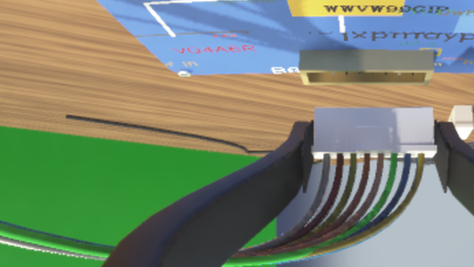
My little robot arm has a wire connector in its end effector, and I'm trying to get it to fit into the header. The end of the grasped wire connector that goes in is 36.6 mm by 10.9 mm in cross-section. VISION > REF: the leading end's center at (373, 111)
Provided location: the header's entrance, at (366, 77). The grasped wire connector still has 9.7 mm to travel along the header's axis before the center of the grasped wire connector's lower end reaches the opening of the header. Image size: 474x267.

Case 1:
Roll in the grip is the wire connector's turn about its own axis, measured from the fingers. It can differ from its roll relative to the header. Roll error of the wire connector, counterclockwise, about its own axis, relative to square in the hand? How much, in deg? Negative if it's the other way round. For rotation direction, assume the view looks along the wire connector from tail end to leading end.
0
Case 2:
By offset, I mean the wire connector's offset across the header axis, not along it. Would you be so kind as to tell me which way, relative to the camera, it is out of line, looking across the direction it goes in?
Away from the camera
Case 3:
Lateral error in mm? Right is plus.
2 mm
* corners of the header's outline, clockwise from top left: (305, 72), (427, 72), (423, 83), (309, 83)
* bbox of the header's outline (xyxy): [305, 72, 427, 83]
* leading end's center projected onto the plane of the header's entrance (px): (373, 82)
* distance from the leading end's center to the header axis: 5 mm
